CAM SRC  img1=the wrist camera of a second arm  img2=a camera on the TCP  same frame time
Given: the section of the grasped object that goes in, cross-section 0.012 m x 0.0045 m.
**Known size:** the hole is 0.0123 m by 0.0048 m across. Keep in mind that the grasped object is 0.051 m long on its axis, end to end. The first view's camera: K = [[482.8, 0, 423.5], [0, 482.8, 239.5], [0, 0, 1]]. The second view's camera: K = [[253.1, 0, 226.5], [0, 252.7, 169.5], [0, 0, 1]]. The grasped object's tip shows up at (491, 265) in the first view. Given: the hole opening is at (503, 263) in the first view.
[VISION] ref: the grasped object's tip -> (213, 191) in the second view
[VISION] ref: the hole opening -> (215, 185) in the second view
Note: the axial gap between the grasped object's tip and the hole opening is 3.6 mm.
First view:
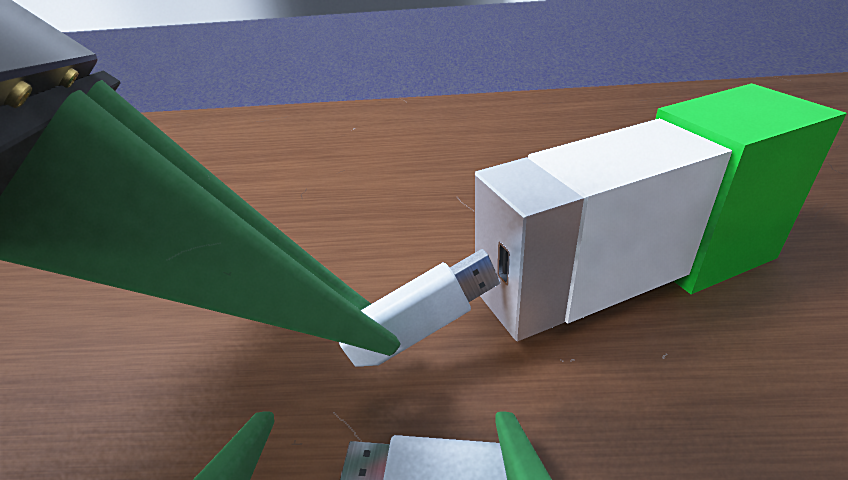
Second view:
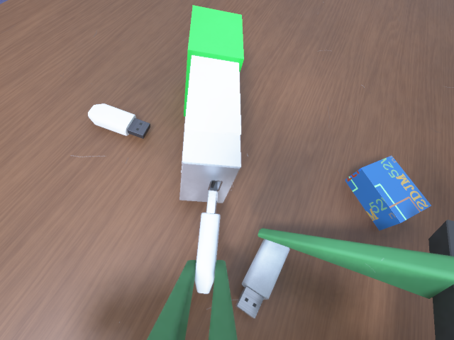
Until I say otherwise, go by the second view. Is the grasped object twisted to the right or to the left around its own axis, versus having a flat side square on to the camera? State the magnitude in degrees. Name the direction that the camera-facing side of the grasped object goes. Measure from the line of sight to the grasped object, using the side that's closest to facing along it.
4 degrees left
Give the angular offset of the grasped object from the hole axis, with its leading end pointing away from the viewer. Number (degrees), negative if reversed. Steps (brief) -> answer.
If it were straight, the grasped object would be seen about 67° from end-on
It's seen about 84° from end-on
Its rear end leans 84 - 67 = 17° away from the viewer, so its leading end points toward the viewer
So: -17
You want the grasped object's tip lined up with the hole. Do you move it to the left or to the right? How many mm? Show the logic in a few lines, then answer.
Leading end at (213, 191), hole at (215, 185)
Gap along the axis ≈ 3.6 mm
Pushed straight in, it lands at (213, 185)
Its miss has a component of 1.4 px to the left
Scale that way ≈ 1.79 px/mm
Offset = 1.4 / 1.79 = 0.8 mm
So: 0.8 mm right
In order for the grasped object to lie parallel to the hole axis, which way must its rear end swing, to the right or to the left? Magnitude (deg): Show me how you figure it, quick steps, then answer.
Leading end at (213, 191)
50 mm back along its center line: (204, 288)
If it were straight, that would be at (210, 292)
The difference has a component of 7.2 px to the left
At about 2.07 px/mm, that's 7.2 / 2.07 = 3.5 mm
Its rear end leans asin(3.5 / 50) = 4° that way, so its leading end points to the right
So: 4 degrees right
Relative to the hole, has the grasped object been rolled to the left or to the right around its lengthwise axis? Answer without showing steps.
Left
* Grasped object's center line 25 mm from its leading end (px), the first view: (421, 307)
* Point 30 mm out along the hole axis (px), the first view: (413, 294)
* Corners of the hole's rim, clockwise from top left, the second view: (212, 180), (221, 181), (217, 190), (209, 189)
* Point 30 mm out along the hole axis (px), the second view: (213, 240)
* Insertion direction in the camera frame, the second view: [0.00, -0.88, 0.47]
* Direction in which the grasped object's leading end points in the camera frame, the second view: [0.09, -0.98, 0.19]
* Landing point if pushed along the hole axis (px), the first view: (502, 262)
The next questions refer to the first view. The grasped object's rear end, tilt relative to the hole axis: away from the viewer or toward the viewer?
Away
